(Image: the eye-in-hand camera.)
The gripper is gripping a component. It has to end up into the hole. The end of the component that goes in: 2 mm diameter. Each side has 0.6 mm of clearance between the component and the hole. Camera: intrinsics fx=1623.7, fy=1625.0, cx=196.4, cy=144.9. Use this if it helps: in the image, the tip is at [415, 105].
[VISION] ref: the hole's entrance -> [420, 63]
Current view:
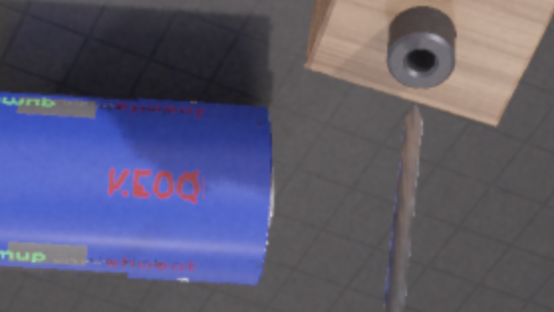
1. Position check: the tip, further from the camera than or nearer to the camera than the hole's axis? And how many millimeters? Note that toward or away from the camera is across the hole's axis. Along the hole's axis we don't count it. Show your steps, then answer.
Tip at [415, 105], hole at [420, 63]
Gap along the axis ≈ 4.8 mm
Pushed straight in, it lands at [416, 79]
Its miss has a component of 16.8 px further from the camera
Scale that way ≈ 7.4 px/mm
Offset = 16.8 / 7.4 = 2.3 mm
Final answer: 2.3 mm further
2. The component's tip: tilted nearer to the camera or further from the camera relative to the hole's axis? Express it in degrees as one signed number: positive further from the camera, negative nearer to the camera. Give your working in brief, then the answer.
Tip at [415, 105]
20 mm back along its center line: [402, 230]
If it were straight, that would be at [409, 224]
The difference has a component of 6.2 px further from the camera
At about 7.65 px/mm, that's 6.2 / 7.65 = 0.8 mm
Its tail end leans asin(0.8 / 20) = 2° that way, so its tip points nearer to the camera
Final answer: -2
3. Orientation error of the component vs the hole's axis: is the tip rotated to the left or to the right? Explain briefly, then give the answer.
Tip at [415, 105]
20 mm back along its center line: [402, 230]
If it were straight, that would be at [409, 224]
The difference has a component of 7.1 px to the left
At about 10.14 px/mm, that's 7.1 / 10.14 = 0.7 mm
Its tail end leans asin(0.7 / 20) = 2° that way, so its tip points to the right
Final answer: right
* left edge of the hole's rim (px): [406, 62]
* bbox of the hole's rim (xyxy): [406, 51, 435, 74]
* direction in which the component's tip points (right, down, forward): [0.17, -0.64, 0.75]
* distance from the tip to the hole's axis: 2.3 mm
